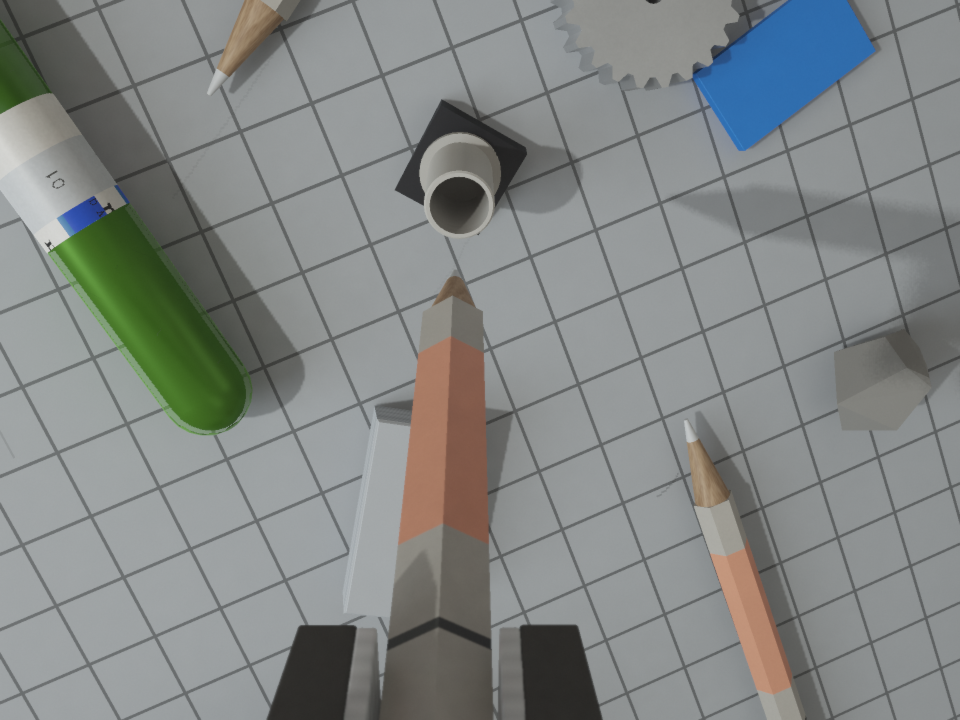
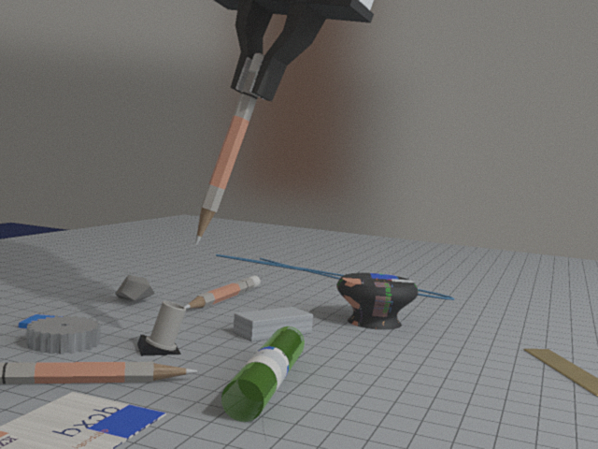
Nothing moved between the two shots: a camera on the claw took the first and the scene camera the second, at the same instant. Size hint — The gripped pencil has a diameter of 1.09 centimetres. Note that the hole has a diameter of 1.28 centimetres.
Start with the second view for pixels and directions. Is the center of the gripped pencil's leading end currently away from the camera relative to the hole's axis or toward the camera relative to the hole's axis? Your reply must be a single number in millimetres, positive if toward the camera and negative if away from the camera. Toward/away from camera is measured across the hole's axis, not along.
0.6
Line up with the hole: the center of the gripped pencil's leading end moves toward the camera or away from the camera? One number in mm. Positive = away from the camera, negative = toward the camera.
0.6
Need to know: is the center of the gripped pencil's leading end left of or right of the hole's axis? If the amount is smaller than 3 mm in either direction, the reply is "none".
none
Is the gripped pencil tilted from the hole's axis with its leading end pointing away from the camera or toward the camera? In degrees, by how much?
0°
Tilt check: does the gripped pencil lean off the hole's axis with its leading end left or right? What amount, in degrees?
0°
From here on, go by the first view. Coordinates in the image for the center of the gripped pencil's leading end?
[455, 272]
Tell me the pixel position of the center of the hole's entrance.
[459, 205]
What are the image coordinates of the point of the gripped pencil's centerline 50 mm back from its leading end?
[449, 411]
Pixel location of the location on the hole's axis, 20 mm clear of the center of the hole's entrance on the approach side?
[458, 237]
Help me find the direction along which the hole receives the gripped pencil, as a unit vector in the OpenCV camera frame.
[-0.01, -0.45, 0.89]
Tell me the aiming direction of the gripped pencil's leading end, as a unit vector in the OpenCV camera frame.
[-0.01, -0.45, 0.89]
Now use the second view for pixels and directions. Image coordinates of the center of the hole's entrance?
[174, 305]
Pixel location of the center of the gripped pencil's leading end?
[195, 244]
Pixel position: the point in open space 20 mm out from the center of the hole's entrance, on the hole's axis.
[185, 274]
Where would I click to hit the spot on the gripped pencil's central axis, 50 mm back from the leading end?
[223, 168]
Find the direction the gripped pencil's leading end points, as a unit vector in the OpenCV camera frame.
[-0.34, 0.94, 0.02]
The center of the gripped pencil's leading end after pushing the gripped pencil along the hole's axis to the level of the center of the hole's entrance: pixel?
[174, 305]
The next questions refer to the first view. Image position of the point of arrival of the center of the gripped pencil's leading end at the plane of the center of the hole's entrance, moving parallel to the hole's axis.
[457, 203]
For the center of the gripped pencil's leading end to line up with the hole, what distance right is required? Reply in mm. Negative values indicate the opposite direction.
0.4
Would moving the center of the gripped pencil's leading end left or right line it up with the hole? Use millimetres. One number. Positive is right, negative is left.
0.4
